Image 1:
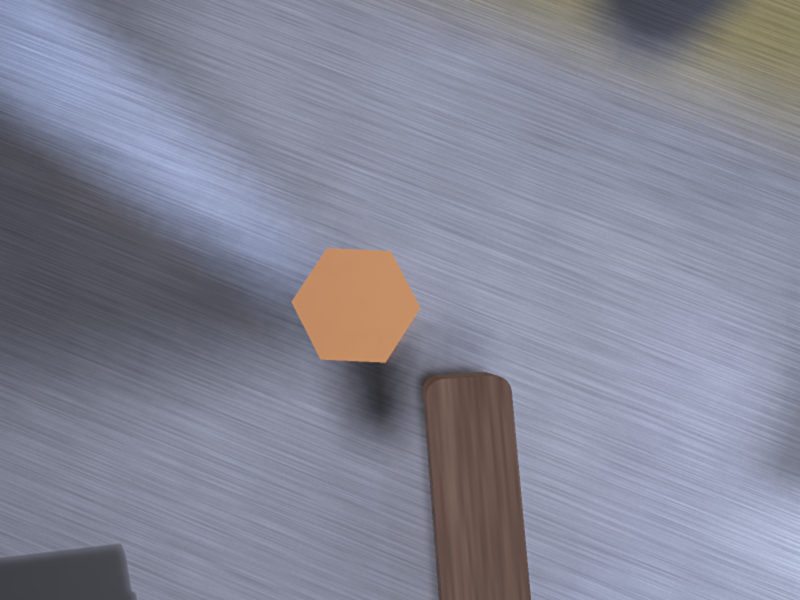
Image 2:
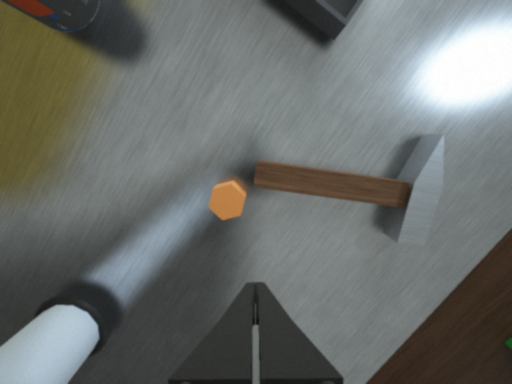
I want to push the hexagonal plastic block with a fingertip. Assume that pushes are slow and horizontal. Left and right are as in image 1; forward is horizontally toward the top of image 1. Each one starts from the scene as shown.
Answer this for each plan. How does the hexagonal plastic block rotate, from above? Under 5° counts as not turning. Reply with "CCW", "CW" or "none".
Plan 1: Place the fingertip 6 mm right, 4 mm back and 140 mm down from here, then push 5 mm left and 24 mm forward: CW
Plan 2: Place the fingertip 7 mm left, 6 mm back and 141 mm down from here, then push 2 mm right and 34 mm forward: CW
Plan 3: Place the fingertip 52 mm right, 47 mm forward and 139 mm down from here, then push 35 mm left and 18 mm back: CW
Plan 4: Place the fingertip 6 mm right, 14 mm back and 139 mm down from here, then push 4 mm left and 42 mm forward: CW
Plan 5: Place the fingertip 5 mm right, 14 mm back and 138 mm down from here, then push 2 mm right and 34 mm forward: none
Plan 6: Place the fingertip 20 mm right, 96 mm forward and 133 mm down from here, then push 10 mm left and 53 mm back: none
